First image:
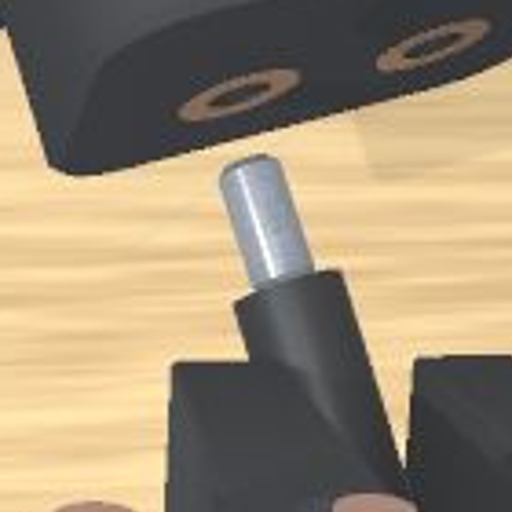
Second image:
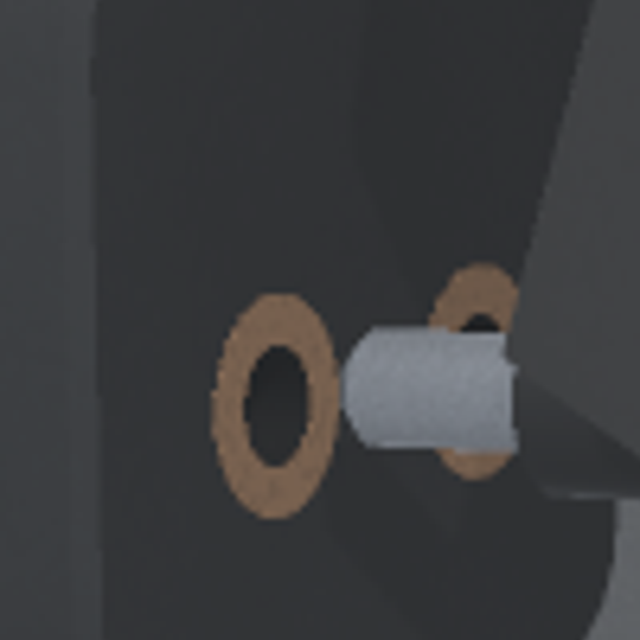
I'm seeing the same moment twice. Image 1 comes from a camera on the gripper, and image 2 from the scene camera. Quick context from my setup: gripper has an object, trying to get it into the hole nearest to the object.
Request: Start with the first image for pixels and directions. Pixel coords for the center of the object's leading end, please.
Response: (245, 162)

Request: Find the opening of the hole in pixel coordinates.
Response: (239, 95)

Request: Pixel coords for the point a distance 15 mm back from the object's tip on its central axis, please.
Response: (301, 334)

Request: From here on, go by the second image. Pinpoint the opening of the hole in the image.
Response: (277, 406)

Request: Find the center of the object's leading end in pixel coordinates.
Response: (363, 387)

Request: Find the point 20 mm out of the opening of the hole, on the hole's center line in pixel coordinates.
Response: (639, 422)

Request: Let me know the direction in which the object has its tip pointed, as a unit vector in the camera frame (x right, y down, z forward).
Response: [-0.81, -0.09, 0.57]

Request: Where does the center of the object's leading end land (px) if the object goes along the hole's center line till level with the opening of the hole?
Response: (256, 382)

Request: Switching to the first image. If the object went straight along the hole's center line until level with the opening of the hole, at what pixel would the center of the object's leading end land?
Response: (223, 95)

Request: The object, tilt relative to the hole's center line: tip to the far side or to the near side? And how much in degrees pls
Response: 0 degrees

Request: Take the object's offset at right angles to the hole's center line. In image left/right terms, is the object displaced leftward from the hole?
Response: Yes

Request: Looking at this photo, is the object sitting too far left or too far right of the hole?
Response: It's sitting too far left.

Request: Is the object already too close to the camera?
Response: Yes

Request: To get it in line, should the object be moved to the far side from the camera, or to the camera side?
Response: To the far side from the camera, 1.7 mm.

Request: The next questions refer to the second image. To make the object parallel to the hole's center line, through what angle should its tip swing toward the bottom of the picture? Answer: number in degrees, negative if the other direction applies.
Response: 0
